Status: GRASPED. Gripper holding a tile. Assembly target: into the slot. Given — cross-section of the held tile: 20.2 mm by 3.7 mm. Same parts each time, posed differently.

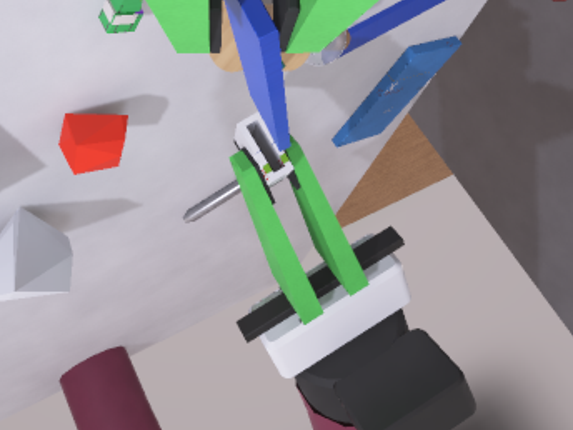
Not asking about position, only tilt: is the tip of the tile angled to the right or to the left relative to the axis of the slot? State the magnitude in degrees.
right, 7°

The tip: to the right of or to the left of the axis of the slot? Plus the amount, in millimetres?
left, 3.7 mm

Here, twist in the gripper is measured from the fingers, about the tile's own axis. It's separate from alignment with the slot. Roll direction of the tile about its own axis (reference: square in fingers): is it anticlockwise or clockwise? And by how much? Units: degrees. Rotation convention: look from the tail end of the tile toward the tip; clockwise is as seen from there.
anticlockwise, 25°

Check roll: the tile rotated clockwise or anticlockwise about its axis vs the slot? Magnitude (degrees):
clockwise, 5°

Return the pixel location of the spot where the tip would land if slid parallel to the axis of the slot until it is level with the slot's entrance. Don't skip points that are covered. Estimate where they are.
(256, 151)

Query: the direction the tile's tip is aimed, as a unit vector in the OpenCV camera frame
[0.13, 0.33, 0.93]

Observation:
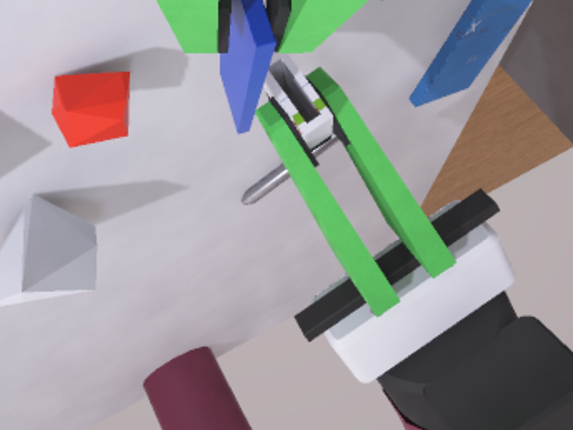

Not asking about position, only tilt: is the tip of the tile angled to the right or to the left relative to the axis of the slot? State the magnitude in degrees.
left, 9°

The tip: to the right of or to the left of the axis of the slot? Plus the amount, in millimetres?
left, 18.2 mm

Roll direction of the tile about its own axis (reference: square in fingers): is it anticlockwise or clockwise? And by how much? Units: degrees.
anticlockwise, 16°

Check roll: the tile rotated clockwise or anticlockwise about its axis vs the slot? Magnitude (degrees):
clockwise, 17°

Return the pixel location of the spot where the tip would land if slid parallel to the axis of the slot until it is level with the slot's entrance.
(236, 105)

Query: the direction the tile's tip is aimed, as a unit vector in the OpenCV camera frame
[0.01, 0.26, 0.96]

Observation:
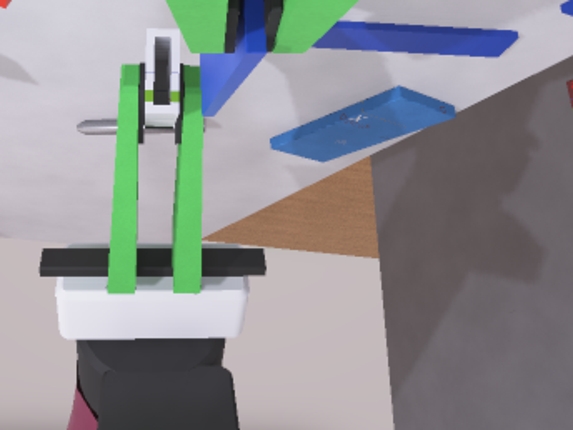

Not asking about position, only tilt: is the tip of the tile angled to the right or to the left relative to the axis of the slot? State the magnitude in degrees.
0°

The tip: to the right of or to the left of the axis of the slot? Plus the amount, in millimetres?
right, 13.7 mm

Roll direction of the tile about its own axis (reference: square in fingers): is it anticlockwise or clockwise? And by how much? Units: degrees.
anticlockwise, 2°

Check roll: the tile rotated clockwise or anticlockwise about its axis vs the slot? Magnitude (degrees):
anticlockwise, 2°

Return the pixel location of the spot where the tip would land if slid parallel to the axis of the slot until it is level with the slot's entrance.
(205, 86)

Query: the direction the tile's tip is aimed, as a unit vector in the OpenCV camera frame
[-0.09, 0.20, 0.98]

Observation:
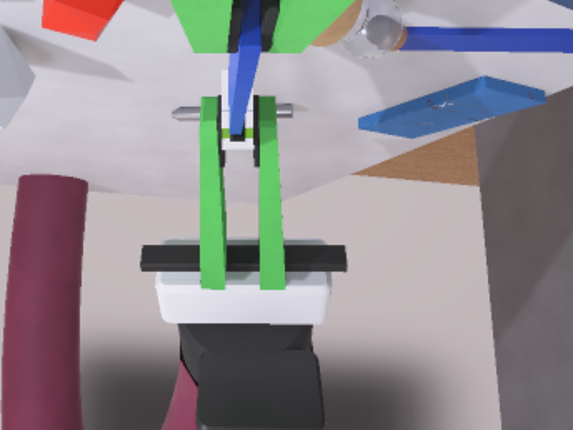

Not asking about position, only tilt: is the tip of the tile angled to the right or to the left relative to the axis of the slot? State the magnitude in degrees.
left, 3°

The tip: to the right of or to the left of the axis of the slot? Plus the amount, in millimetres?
left, 0.4 mm

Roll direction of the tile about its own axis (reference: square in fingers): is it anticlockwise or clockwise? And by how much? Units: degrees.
0°

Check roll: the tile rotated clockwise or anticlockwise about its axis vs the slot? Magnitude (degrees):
0°

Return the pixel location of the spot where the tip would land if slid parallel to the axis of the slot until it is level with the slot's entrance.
(236, 104)

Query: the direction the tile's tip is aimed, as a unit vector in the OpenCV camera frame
[0.01, 0.26, 0.96]

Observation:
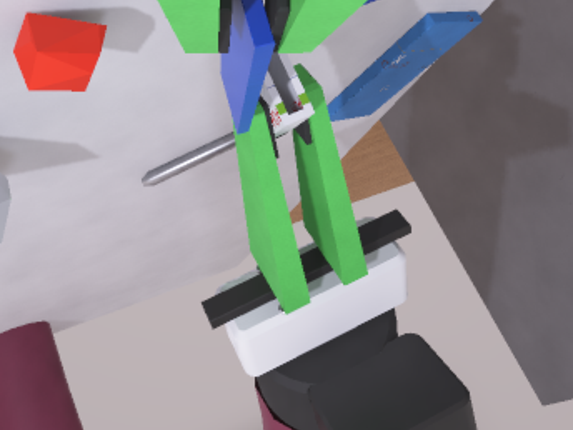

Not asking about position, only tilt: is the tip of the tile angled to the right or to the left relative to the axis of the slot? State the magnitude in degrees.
right, 6°

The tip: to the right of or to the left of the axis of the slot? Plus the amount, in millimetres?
left, 15.3 mm

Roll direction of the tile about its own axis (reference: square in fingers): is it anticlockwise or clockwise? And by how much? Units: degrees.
anticlockwise, 14°

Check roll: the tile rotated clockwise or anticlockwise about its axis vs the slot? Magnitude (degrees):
clockwise, 9°

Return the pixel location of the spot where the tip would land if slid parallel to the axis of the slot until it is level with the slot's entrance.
(233, 102)

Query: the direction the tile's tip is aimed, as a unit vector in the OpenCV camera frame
[0.01, 0.26, 0.96]

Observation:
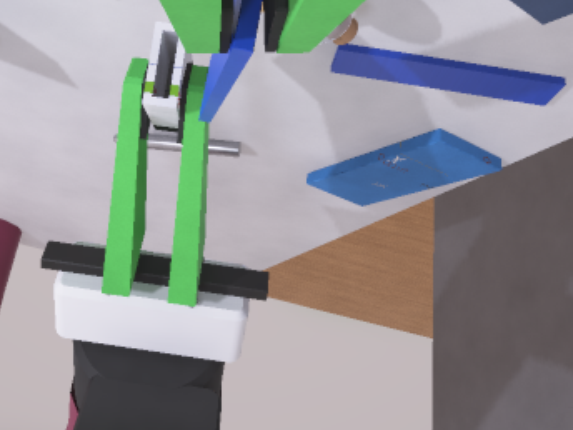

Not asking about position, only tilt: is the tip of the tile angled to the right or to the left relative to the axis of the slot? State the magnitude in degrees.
left, 5°

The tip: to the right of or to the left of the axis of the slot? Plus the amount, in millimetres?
right, 14.2 mm

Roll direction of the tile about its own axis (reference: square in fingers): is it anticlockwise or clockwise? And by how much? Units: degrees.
clockwise, 11°

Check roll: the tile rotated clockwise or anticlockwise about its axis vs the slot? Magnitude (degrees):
clockwise, 3°

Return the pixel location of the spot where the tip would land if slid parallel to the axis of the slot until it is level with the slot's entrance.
(210, 91)

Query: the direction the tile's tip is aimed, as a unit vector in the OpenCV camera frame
[-0.08, 0.22, 0.97]

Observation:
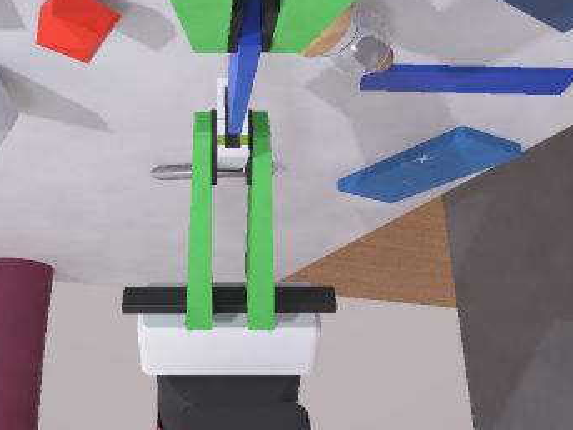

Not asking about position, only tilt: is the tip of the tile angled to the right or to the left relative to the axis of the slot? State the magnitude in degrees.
0°

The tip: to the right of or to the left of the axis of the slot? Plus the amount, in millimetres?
0.0 mm

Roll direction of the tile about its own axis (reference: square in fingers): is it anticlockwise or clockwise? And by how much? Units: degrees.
0°

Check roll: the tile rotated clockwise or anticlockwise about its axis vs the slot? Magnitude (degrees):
0°

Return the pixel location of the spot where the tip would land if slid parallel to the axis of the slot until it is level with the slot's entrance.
(232, 116)

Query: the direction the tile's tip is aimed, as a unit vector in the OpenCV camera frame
[0.01, 0.26, 0.96]

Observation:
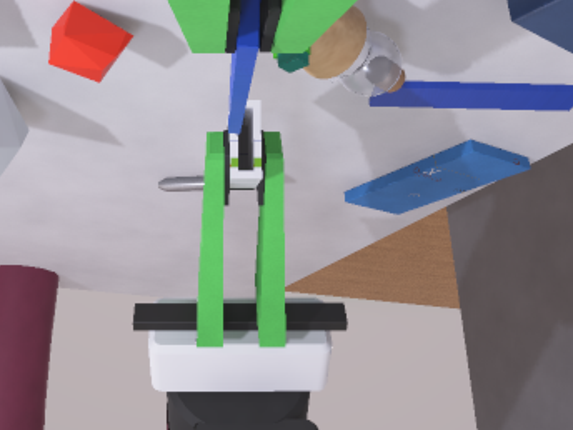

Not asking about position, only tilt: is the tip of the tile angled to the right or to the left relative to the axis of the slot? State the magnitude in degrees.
0°

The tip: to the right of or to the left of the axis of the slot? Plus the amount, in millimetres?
left, 4.4 mm

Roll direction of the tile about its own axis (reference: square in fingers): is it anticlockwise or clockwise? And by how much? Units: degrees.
clockwise, 3°

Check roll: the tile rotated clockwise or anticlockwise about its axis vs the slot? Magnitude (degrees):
clockwise, 3°

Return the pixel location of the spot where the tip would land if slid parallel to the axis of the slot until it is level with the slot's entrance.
(232, 117)

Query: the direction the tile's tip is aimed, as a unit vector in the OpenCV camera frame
[0.01, 0.26, 0.96]
